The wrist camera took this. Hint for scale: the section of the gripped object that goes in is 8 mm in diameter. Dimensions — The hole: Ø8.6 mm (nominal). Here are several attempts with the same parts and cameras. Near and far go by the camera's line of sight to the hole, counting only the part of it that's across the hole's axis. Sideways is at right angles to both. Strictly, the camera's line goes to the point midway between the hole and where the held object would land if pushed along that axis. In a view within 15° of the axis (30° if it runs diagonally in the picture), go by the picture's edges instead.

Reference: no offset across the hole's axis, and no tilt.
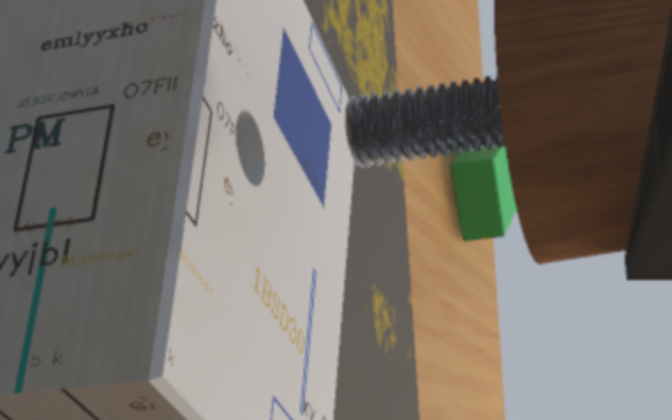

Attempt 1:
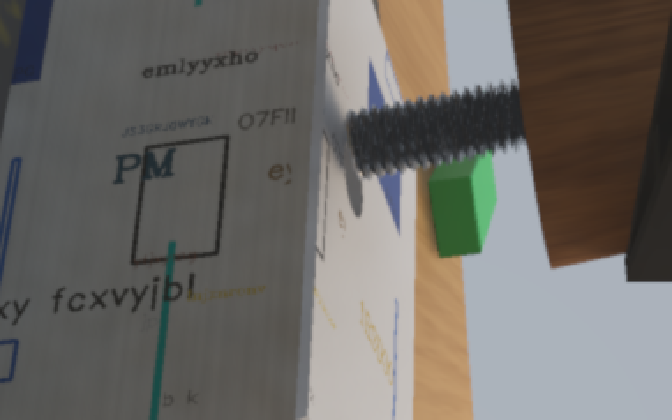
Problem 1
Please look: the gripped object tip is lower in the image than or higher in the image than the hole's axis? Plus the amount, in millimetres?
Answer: higher, 3.6 mm

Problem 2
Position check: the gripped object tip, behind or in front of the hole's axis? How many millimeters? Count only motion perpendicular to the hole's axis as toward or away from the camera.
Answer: in front, 3.3 mm

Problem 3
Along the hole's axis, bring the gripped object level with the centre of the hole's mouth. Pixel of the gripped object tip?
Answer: x=343, y=147

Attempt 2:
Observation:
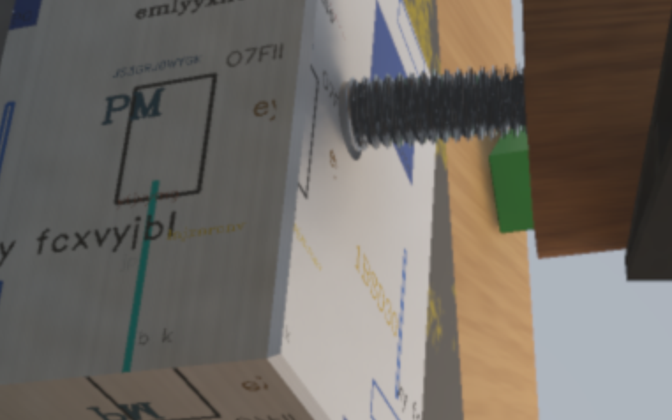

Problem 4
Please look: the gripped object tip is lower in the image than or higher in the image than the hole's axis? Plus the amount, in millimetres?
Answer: higher, 0.6 mm

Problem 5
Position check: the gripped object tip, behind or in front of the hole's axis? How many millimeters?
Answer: in front, 1.8 mm

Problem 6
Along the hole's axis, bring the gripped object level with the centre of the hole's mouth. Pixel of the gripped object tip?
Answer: x=345, y=116

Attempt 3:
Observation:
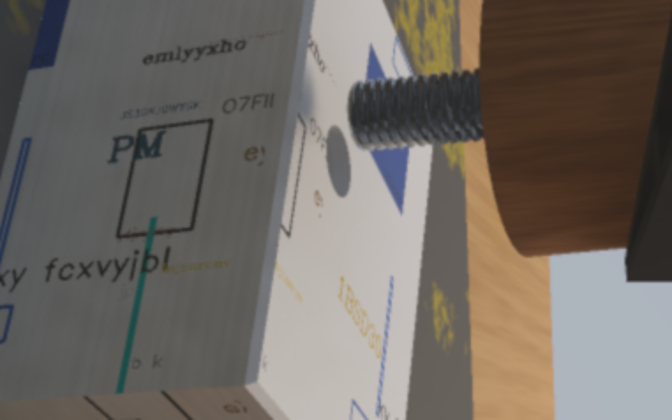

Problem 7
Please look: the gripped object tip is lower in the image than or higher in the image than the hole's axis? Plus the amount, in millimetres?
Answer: higher, 4.7 mm

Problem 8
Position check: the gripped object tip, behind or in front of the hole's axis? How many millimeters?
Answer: in front, 4.3 mm

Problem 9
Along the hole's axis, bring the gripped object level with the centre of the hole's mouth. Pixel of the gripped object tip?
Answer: x=321, y=121

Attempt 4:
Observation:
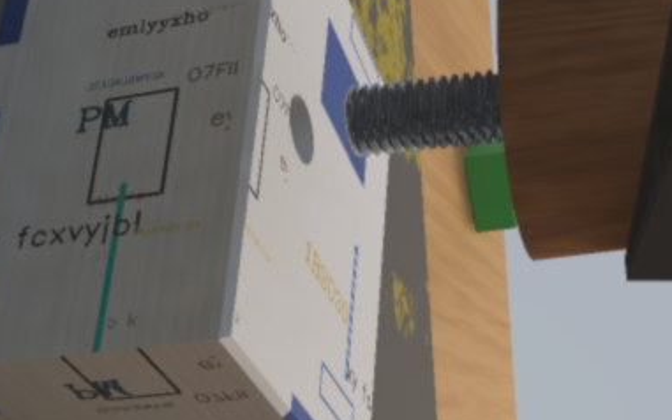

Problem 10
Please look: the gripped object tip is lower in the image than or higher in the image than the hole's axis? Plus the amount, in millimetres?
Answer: 0.0 mm

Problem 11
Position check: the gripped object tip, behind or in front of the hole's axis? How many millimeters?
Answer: in front, 11.7 mm

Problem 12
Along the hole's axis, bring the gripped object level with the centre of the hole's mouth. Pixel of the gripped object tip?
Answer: x=270, y=135

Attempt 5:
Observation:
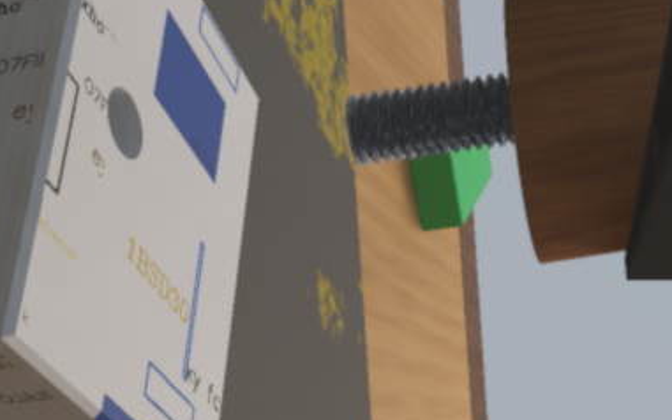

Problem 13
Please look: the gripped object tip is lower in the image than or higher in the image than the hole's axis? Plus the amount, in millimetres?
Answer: lower, 4.8 mm

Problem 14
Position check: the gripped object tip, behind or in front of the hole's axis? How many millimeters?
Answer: in front, 4.9 mm

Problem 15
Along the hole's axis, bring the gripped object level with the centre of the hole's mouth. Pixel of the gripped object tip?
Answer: x=116, y=167

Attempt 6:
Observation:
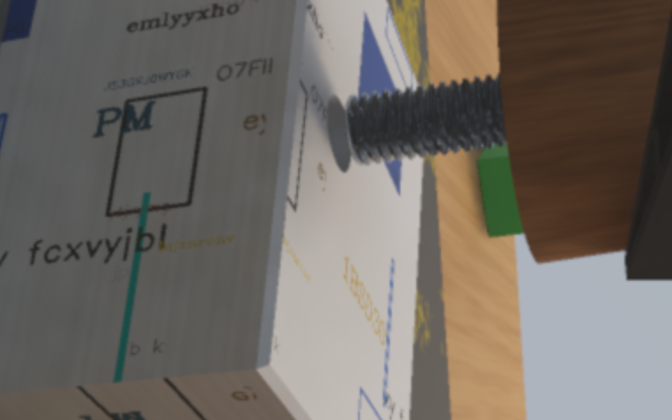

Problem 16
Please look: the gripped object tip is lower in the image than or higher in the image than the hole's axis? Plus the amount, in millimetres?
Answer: higher, 0.1 mm

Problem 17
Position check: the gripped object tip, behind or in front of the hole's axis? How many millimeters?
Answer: in front, 0.1 mm

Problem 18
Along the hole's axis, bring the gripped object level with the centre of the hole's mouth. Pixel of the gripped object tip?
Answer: x=339, y=133

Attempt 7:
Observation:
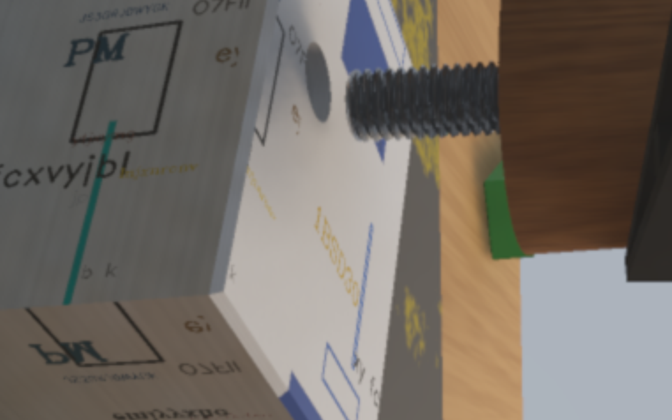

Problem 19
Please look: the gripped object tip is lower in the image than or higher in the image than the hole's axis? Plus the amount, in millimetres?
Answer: lower, 3.0 mm

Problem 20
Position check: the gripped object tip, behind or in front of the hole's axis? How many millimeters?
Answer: behind, 2.5 mm

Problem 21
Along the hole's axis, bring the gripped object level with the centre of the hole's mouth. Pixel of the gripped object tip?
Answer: x=328, y=109
